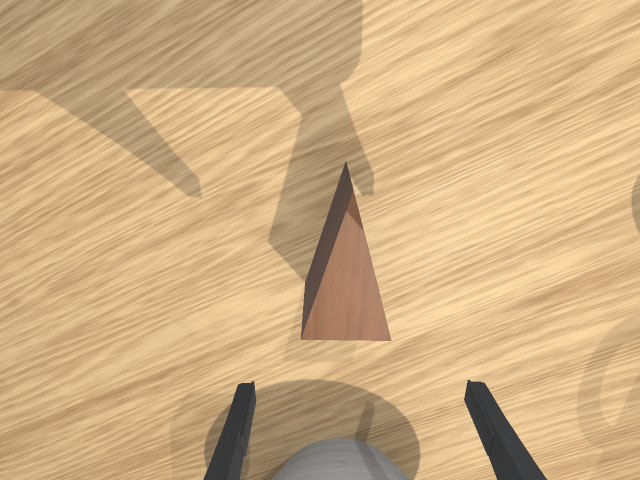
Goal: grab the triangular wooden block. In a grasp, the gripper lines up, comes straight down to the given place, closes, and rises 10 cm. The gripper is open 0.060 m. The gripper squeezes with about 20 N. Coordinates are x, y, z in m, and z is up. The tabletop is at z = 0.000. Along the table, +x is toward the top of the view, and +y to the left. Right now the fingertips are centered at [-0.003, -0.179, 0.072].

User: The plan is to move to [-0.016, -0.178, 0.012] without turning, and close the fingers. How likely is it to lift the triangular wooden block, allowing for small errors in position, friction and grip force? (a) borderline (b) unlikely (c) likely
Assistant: b

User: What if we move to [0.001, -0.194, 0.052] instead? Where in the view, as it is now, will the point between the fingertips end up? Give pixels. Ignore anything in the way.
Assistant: [401, 335]

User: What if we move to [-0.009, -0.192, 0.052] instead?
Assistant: [395, 358]
